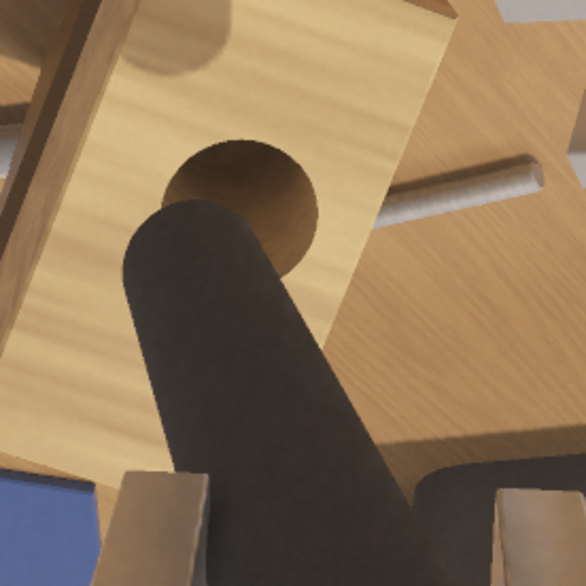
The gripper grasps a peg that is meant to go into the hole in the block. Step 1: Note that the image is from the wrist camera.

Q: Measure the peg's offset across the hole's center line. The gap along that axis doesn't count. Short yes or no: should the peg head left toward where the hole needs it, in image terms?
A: No
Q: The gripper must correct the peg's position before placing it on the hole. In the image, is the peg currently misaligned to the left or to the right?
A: To the left
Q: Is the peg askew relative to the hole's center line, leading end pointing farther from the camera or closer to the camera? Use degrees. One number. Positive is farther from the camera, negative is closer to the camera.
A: 5
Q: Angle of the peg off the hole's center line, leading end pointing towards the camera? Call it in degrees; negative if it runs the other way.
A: -5
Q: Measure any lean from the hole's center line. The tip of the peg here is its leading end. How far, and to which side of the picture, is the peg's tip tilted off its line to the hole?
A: 6° to the left
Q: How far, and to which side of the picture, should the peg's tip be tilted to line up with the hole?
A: 6° to the right
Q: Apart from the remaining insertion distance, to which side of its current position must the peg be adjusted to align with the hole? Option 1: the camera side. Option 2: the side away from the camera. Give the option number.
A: 2
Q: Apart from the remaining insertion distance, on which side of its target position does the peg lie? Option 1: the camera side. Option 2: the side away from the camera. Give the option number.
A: 1
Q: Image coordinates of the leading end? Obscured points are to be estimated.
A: (192, 269)
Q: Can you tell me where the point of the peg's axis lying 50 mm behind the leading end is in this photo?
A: (272, 461)
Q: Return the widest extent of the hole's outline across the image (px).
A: 159 px
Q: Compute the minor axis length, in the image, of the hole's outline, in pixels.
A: 150 px
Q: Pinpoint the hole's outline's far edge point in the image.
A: (249, 290)
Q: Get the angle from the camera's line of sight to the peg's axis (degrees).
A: 19°
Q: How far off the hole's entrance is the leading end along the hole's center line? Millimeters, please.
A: 23.7 mm
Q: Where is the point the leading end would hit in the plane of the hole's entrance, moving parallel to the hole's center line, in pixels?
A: (185, 191)
